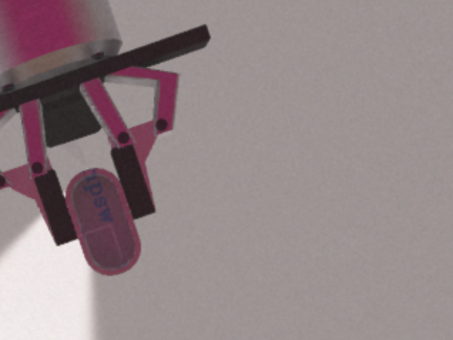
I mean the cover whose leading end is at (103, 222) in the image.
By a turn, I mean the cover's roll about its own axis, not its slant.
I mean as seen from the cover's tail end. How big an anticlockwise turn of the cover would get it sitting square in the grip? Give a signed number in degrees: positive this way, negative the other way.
0
